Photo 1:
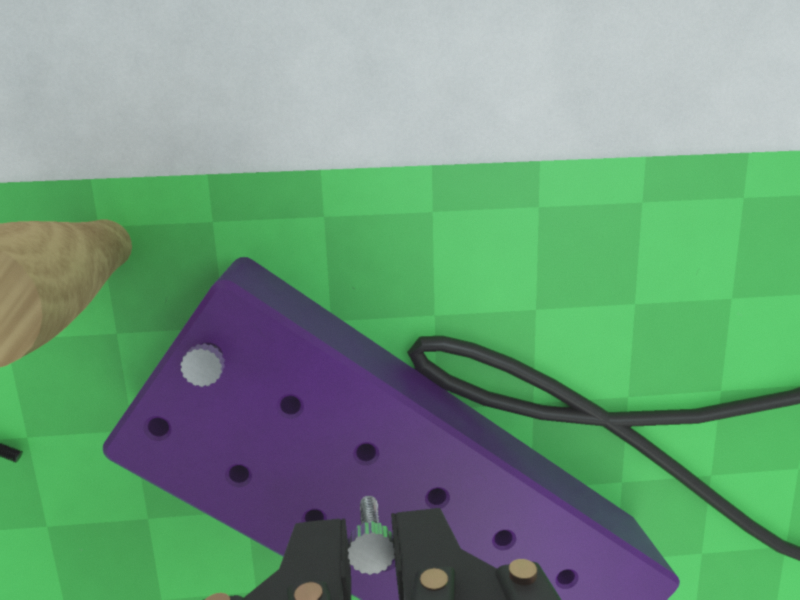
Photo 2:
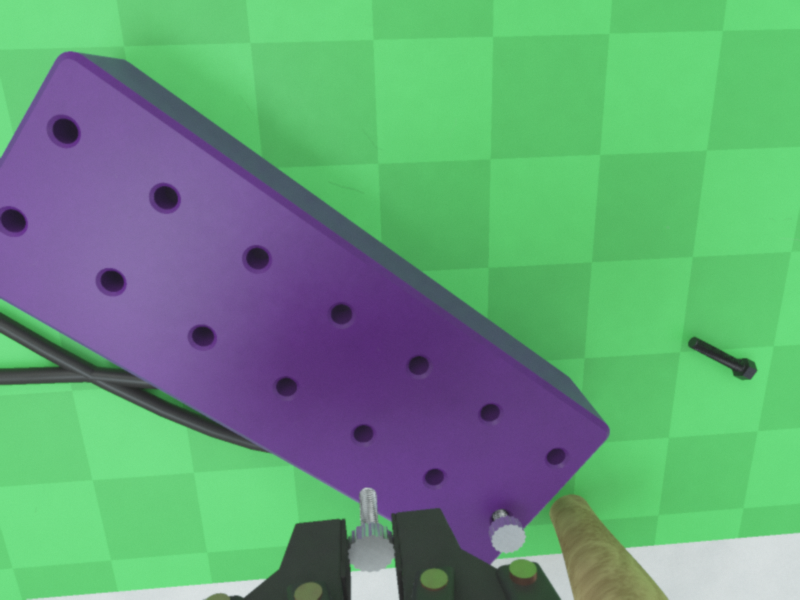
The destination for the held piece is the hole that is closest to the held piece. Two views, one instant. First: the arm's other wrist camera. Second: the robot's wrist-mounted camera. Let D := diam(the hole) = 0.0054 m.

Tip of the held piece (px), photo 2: [367, 494]
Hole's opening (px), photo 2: [363, 435]
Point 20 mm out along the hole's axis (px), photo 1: [368, 496]
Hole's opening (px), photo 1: [366, 453]
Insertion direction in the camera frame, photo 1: [-0.08, -0.27, 0.96]
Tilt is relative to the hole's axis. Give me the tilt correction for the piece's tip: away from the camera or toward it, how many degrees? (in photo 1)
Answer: Toward the camera, 2.0°
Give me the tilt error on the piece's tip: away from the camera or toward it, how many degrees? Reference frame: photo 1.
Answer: Away from the camera, 2.0°
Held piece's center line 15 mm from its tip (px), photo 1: [370, 542]
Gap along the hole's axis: 24 mm
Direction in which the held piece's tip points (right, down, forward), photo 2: [-0.09, -0.36, 0.93]
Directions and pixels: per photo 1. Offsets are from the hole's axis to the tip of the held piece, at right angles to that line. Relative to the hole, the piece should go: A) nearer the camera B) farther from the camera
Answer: B
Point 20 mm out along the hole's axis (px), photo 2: [366, 480]
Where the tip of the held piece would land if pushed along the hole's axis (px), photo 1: [365, 450]
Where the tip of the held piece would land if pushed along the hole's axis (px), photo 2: [364, 438]
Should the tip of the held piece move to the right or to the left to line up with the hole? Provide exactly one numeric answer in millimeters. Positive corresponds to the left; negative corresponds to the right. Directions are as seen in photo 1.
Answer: 0
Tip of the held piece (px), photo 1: [368, 502]
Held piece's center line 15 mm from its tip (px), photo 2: [370, 541]
